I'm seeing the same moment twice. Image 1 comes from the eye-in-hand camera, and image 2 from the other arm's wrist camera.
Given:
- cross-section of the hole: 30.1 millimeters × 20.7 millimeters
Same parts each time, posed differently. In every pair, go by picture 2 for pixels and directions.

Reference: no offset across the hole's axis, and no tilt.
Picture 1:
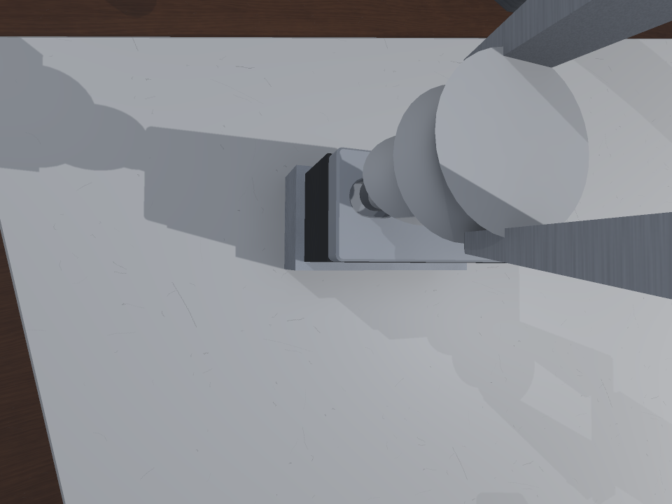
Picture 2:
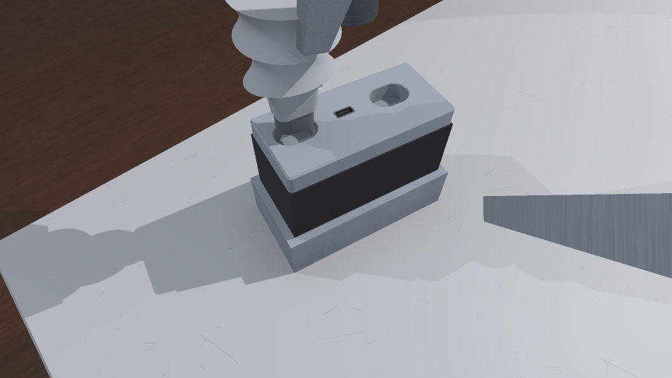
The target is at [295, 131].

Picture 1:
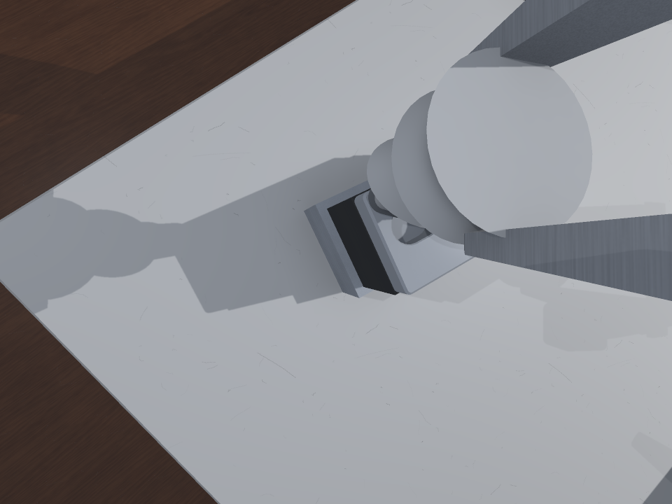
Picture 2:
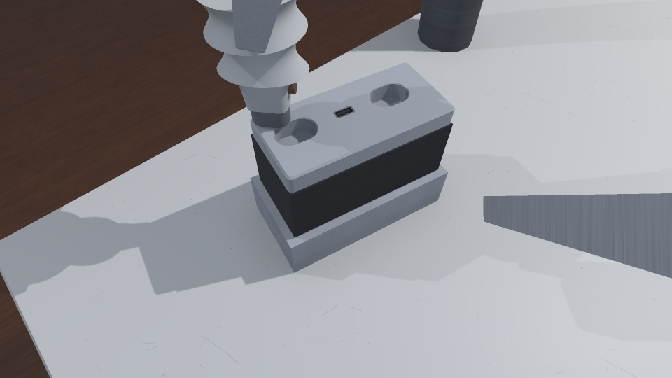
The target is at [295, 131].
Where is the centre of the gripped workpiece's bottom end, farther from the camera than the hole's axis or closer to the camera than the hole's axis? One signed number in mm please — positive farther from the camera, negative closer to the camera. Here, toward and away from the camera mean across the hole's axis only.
+12
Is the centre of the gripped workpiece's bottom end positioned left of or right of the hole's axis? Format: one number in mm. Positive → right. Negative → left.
-15
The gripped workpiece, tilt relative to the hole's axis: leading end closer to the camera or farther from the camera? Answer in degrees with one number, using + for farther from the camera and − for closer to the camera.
-3
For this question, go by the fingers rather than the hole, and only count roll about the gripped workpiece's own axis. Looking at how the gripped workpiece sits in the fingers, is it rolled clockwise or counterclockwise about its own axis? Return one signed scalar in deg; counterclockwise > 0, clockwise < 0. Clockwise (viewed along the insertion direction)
-12
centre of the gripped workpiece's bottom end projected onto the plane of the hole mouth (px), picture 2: [271, 120]

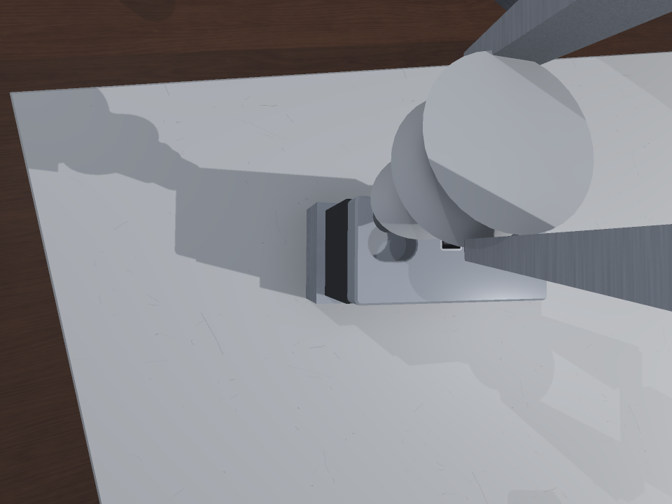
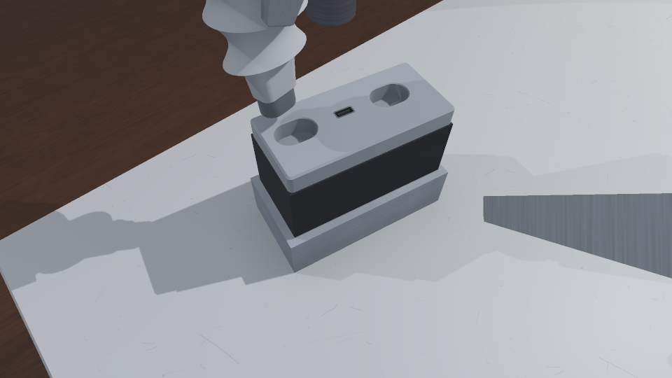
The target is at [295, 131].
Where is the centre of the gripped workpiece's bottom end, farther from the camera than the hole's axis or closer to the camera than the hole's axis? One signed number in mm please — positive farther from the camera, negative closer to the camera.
+12
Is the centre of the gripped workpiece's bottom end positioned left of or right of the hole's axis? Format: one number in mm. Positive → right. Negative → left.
-10
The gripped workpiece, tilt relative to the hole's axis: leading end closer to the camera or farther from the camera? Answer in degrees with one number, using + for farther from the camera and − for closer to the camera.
-6
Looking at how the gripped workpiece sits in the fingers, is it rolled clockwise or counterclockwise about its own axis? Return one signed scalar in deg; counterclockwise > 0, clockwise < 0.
+20
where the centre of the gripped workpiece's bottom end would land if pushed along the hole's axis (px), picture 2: [280, 120]

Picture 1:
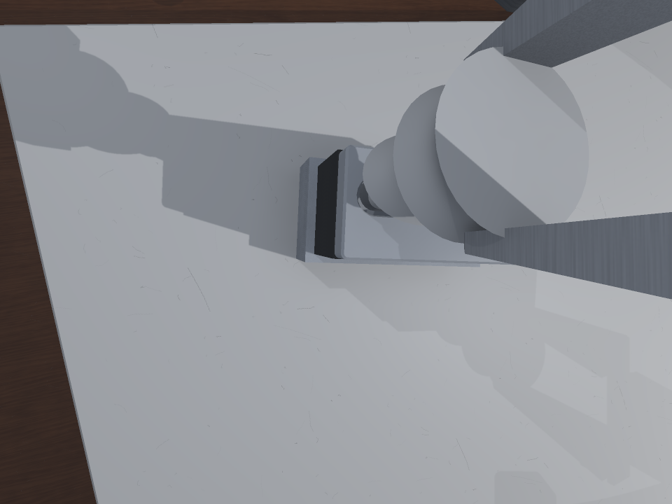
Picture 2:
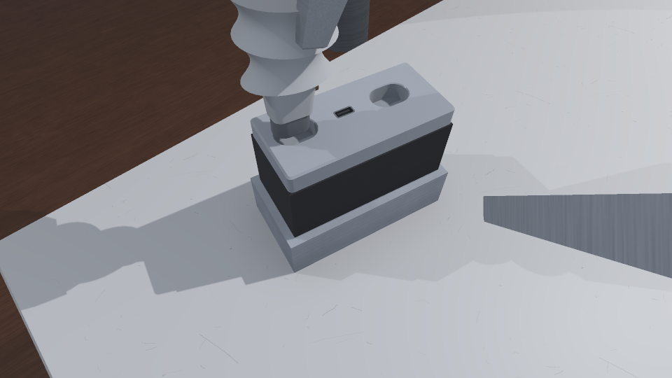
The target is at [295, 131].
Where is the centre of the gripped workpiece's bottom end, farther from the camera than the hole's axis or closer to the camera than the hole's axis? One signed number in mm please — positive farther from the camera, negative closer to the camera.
-1
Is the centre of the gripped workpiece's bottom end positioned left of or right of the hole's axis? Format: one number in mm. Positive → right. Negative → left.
-3
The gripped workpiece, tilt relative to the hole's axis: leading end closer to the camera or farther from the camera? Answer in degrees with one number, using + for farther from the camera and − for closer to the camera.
-5
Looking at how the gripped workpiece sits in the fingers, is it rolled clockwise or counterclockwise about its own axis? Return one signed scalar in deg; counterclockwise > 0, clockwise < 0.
0
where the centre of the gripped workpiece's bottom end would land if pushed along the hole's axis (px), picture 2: [291, 132]
